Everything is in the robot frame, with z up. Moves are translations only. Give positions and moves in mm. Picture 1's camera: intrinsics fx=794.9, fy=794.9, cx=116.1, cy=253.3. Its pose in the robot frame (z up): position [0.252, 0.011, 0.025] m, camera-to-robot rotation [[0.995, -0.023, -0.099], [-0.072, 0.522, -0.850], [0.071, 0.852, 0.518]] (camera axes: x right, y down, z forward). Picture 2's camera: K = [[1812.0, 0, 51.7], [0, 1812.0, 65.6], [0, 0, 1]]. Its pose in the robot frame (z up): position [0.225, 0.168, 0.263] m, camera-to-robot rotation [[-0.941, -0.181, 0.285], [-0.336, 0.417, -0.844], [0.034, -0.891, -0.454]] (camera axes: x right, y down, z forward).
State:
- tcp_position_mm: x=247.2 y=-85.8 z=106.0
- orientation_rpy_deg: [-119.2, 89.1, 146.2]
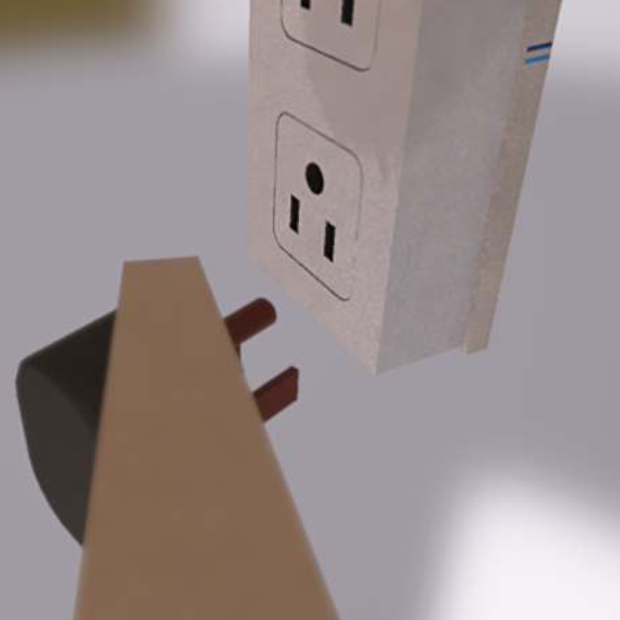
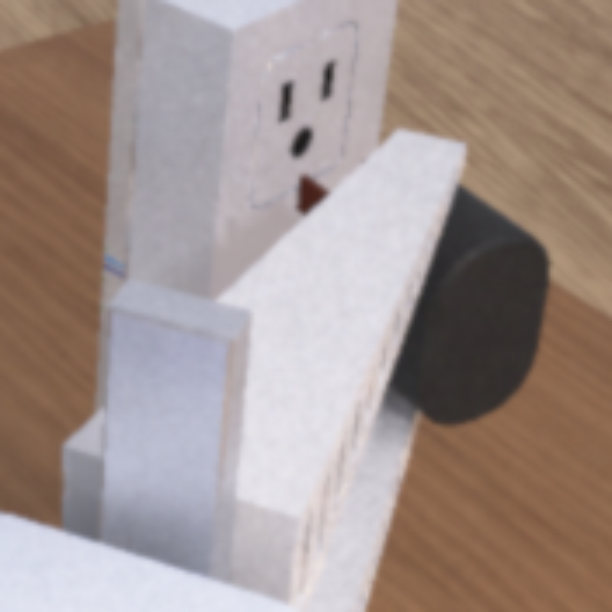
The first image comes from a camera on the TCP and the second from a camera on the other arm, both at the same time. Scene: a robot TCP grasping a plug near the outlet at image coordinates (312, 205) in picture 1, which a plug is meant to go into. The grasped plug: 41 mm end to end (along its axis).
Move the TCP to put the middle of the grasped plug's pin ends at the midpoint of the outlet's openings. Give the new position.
x=259.4 y=-123.9 z=102.1
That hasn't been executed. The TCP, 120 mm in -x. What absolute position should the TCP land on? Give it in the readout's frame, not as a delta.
x=127.2 y=-85.8 z=106.0
